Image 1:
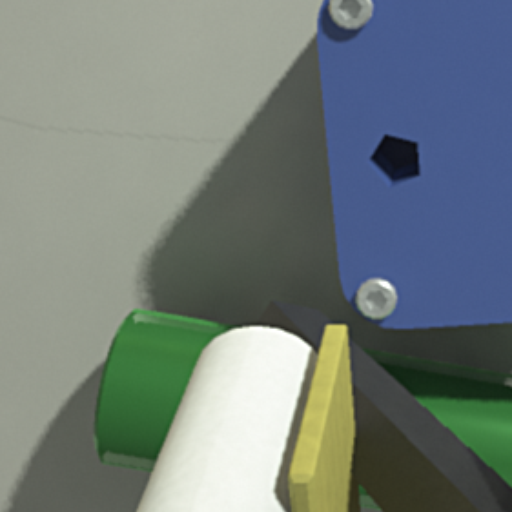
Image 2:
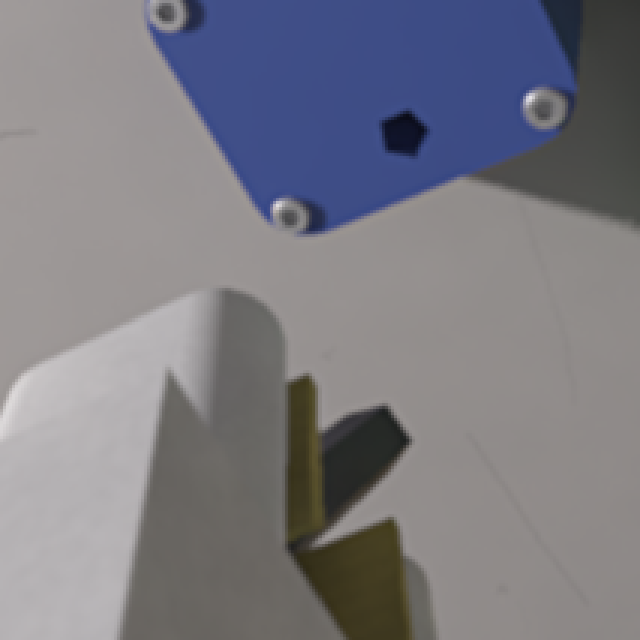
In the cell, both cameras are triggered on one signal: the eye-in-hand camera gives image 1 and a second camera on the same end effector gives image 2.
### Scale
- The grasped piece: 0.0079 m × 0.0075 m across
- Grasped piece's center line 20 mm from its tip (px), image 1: [345, 400]
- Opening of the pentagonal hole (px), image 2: [404, 134]
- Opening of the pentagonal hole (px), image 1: [395, 160]
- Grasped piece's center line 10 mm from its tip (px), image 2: [344, 464]
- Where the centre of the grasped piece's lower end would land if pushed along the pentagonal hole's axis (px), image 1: [354, 196]

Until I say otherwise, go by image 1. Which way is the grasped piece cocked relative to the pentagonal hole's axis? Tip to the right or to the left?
Left

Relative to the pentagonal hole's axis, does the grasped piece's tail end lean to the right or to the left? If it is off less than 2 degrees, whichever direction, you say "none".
Right
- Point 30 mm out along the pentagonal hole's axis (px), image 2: [370, 224]

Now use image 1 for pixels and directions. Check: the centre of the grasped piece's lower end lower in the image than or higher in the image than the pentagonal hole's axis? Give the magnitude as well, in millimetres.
Lower, 5.6 mm

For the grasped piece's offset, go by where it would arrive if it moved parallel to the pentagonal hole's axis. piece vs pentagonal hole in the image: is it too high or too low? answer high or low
low
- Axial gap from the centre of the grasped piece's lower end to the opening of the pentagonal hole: 71.1 mm
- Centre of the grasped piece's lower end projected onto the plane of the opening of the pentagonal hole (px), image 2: [453, 159]

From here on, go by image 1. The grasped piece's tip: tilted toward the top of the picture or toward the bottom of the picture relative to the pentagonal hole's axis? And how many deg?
0 degrees

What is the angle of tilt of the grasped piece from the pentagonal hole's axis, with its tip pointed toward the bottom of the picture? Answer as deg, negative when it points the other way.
0
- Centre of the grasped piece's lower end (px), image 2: [376, 437]
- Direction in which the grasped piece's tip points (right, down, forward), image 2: [0.39, -0.19, 0.90]
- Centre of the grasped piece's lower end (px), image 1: [285, 336]
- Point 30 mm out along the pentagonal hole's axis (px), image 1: [381, 198]
